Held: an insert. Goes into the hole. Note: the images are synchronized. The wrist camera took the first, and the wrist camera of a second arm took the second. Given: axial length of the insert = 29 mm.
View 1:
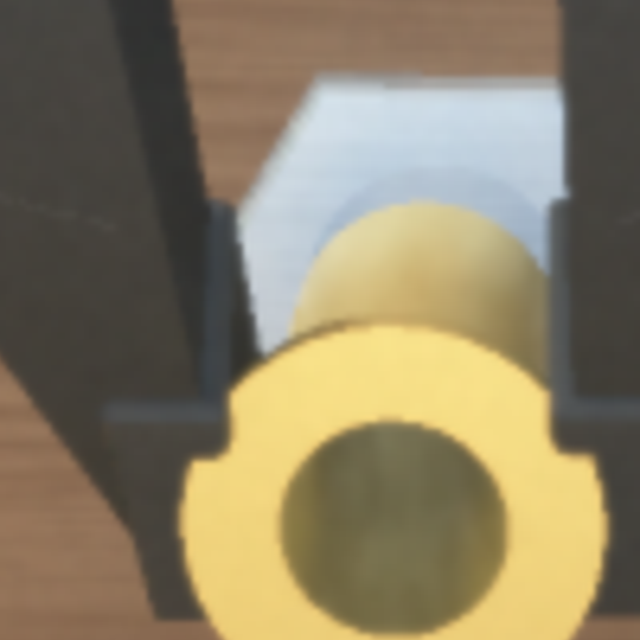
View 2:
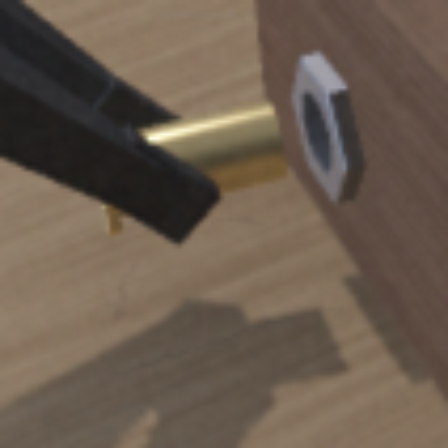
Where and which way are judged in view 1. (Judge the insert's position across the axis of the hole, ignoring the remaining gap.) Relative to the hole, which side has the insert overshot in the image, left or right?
Left
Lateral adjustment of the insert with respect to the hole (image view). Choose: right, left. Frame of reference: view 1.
Right
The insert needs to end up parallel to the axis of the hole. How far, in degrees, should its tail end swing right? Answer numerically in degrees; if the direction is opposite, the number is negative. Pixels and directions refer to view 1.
5
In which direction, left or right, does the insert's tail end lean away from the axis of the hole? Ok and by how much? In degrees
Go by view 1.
5° left
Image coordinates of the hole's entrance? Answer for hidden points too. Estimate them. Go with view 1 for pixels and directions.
[439, 297]
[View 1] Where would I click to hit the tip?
[427, 331]
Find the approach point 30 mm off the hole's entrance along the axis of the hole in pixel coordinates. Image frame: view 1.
[472, 472]
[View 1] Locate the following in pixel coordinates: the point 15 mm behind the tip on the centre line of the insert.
[411, 425]
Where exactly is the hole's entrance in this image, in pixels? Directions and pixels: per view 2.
[316, 131]
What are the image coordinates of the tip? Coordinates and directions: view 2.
[276, 139]
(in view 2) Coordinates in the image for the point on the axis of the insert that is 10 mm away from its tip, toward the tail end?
[215, 154]
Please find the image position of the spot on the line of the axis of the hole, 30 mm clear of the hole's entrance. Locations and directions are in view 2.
[137, 180]
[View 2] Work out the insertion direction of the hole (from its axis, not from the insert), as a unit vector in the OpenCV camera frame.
[0.93, -0.24, 0.26]
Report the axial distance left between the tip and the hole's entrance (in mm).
6.6
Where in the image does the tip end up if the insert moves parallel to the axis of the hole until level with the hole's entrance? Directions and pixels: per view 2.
[314, 129]
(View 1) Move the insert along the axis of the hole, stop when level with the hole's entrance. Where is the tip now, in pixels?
[421, 297]
